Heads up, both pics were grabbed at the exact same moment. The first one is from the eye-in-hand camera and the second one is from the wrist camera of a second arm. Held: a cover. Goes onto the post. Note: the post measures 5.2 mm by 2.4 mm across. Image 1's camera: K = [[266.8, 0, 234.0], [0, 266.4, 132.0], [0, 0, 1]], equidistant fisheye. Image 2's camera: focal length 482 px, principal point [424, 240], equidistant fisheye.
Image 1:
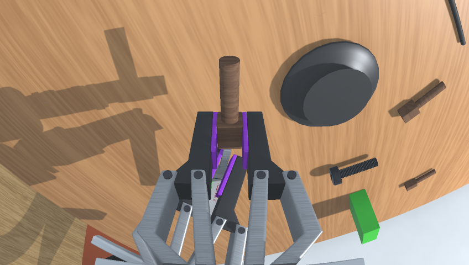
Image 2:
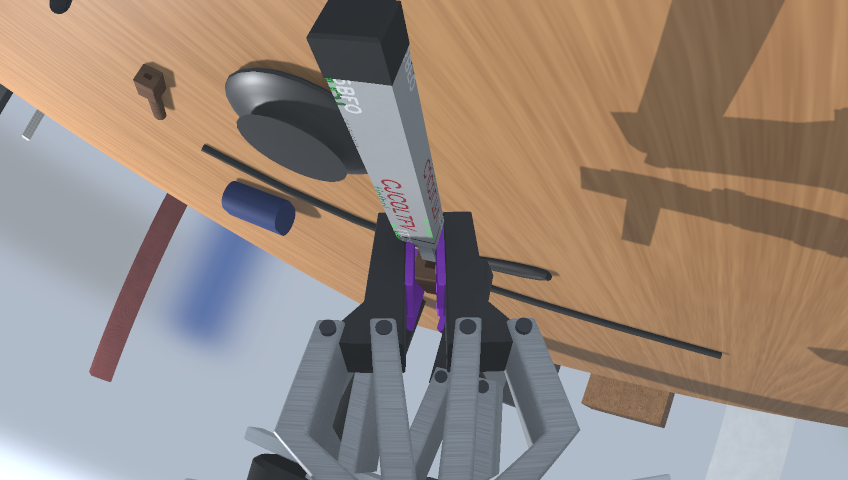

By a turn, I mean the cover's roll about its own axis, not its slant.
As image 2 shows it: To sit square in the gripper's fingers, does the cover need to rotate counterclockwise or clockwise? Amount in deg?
0.0 degrees
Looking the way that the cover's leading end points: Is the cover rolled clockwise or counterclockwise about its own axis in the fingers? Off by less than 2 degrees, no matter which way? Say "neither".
neither
